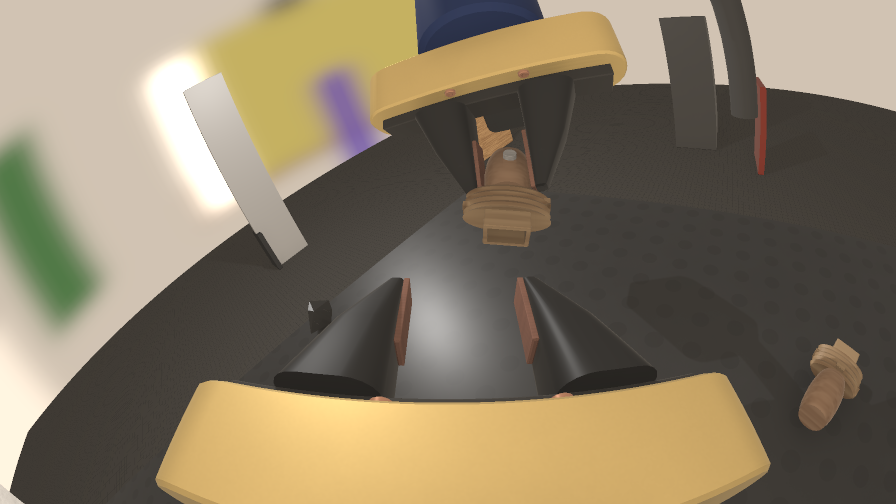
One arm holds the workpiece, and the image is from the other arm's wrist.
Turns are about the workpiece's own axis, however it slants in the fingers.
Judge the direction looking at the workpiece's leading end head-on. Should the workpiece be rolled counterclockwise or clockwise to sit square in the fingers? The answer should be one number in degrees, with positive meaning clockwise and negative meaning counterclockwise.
-18

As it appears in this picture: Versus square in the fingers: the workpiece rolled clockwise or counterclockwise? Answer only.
Clockwise

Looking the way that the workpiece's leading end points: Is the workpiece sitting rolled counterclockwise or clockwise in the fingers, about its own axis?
Counterclockwise

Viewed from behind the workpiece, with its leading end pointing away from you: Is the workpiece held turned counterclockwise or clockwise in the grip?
Counterclockwise

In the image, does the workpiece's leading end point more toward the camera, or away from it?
Toward
